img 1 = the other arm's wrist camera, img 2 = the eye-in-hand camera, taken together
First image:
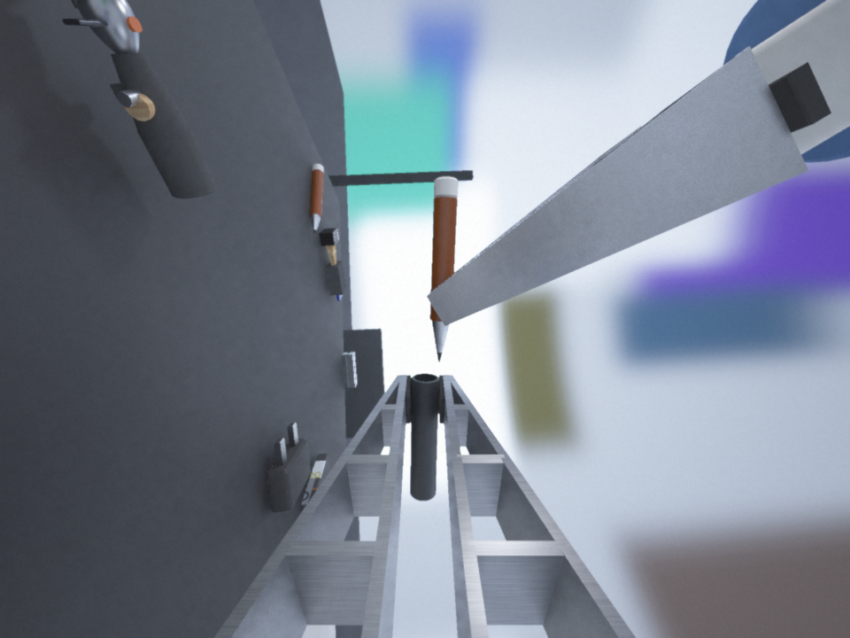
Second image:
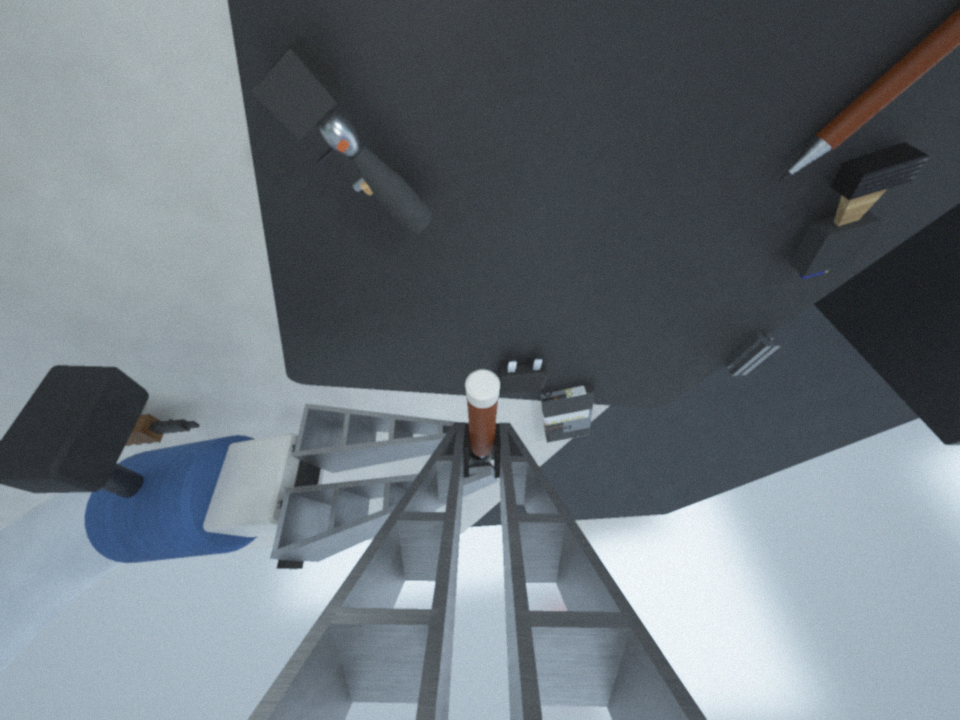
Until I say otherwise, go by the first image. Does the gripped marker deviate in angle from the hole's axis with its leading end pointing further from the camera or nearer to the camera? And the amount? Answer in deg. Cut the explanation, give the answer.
0°

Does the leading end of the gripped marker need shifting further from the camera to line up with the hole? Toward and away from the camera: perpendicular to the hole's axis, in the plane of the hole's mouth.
no

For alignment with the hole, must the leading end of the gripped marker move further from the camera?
no

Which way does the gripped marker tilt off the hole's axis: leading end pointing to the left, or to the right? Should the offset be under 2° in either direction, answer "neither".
neither

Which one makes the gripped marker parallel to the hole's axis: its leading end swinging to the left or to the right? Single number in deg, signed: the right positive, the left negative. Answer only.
+1
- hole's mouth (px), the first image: (425,377)
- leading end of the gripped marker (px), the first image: (439,362)
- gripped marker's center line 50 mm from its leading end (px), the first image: (443,260)
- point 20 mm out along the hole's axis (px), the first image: (426,338)
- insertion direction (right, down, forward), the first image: [-0.02, 0.99, 0.17]
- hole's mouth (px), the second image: (478,449)
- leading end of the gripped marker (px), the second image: (481,457)
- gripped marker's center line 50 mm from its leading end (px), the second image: (482,423)
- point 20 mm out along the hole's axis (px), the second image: (478,437)
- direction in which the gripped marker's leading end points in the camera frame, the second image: [0.00, 0.52, 0.86]
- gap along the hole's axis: 7.8 mm
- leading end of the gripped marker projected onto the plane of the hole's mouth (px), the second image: (481,461)
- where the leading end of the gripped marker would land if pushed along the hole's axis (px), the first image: (438,376)
